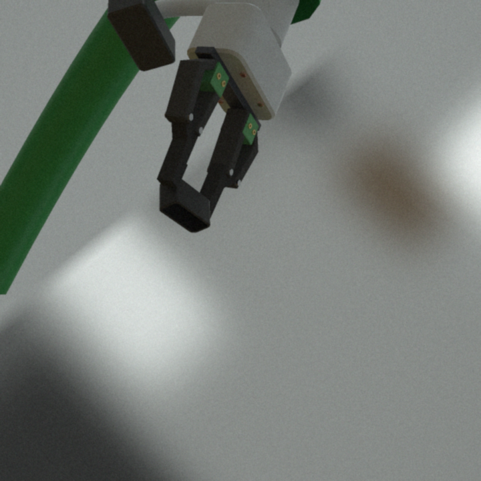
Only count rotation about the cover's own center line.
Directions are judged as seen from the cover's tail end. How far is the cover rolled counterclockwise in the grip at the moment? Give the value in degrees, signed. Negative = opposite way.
-12
